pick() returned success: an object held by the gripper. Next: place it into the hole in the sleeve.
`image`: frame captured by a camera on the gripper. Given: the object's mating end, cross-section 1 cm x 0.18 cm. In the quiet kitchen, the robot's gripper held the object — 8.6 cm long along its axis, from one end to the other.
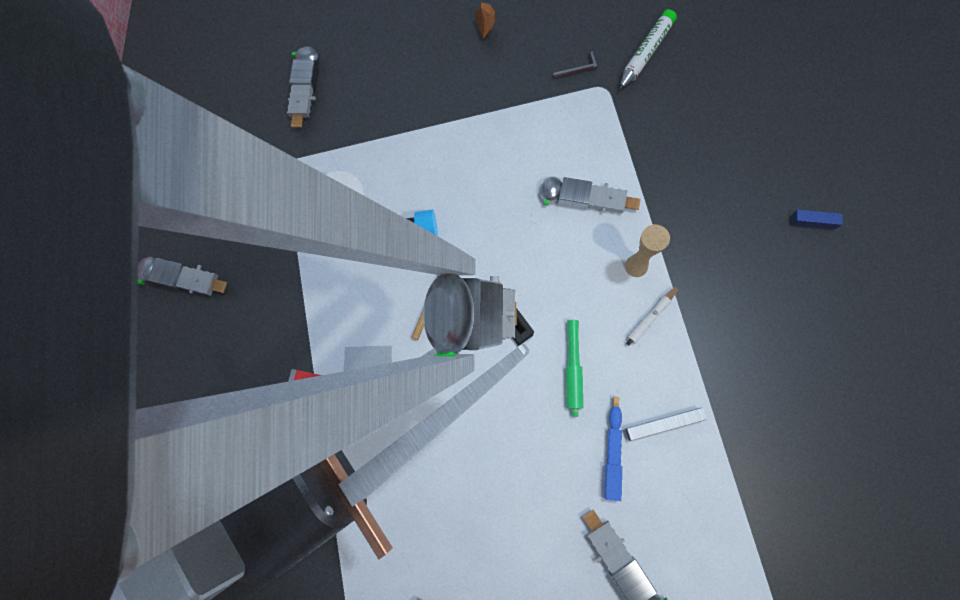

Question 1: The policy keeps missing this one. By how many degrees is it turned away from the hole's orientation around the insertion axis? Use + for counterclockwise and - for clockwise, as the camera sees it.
-38°
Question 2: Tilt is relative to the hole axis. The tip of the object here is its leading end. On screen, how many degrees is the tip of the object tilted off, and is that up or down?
11°, up
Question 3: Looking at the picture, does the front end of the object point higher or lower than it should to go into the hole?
higher
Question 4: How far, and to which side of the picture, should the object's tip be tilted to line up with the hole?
15° to the left
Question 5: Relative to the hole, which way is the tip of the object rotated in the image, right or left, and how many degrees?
Right, 15 degrees
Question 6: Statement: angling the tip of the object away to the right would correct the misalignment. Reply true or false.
false
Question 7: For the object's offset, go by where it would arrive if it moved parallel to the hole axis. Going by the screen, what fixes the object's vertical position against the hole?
Bring it lower
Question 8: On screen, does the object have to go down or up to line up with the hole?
Down
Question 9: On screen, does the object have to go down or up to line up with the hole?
Down
